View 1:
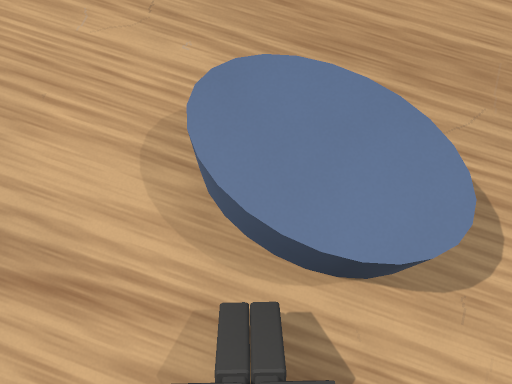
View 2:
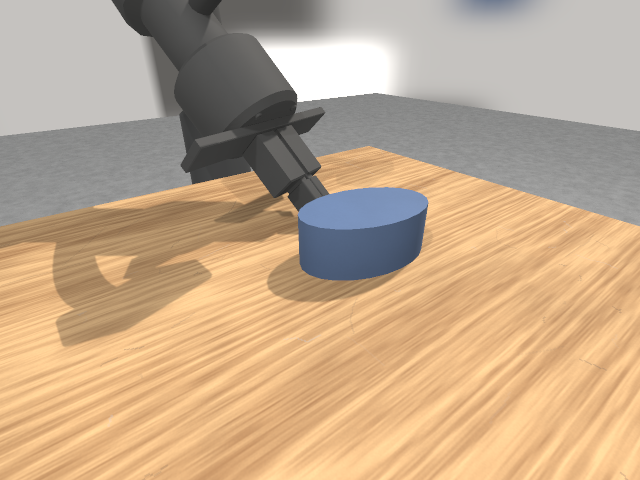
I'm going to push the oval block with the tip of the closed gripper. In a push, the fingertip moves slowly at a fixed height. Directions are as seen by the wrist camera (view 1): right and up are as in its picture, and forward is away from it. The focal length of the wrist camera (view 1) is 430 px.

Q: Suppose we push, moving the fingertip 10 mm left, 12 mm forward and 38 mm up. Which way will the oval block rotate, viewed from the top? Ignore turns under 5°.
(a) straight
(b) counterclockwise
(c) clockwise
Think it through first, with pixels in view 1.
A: The push goes from (249, 328) to (216, 186).
In view 1, it goes mostly up.
The center of mass is at (317, 171). Projected to the push's height, it's at (314, 180).
The push's line passes left of the center of mass.
Pushing up, left of the center of mass, turns it clockwise.
Answer: c

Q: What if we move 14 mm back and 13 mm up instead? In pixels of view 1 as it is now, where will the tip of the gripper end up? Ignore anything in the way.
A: (249, 292)
